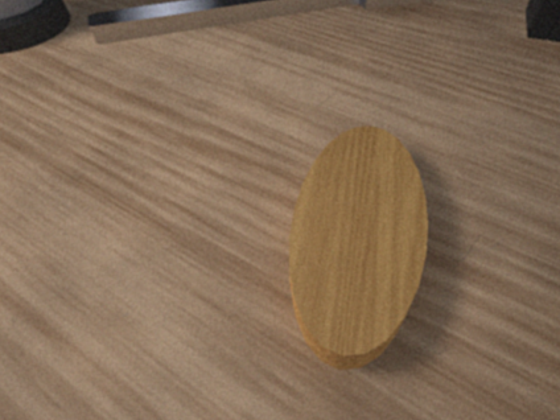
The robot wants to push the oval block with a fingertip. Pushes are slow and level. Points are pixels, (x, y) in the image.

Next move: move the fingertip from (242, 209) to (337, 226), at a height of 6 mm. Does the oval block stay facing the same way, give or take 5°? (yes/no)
yes
